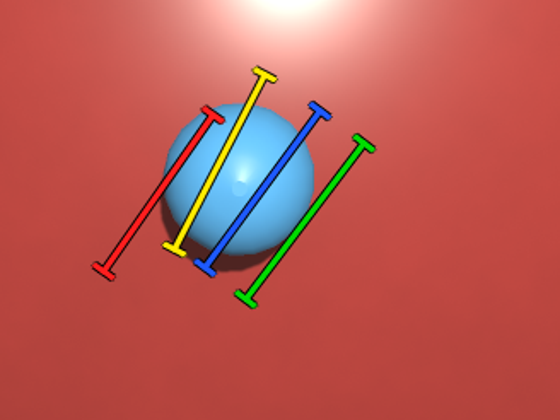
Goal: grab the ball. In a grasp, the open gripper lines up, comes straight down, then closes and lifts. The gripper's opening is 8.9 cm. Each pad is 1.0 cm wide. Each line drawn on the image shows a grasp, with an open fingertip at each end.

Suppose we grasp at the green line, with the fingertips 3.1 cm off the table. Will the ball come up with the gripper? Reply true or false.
false
